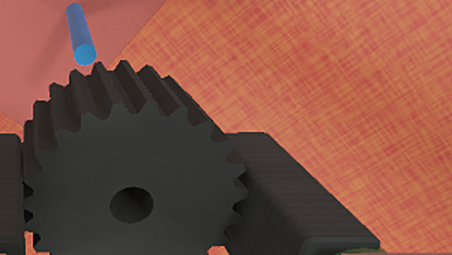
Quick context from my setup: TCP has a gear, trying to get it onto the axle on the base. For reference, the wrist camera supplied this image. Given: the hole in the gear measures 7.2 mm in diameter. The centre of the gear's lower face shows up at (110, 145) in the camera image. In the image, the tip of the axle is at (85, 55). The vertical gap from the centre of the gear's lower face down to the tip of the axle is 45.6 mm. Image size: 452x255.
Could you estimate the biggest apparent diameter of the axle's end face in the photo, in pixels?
23 px
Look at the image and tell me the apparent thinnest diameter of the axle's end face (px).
21 px
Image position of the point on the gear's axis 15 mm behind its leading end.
(123, 183)
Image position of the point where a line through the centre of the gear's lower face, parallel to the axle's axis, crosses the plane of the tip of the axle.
(89, 67)
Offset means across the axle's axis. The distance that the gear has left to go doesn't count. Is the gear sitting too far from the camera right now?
Yes
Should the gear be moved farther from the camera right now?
No
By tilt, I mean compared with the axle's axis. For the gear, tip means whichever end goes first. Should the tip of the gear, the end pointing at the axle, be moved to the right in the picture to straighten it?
Yes
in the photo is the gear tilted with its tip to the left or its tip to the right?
left
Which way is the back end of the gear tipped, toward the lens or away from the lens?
Toward the lens
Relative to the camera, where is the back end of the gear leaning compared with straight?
Toward the camera
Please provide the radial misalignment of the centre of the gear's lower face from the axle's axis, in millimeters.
4 mm
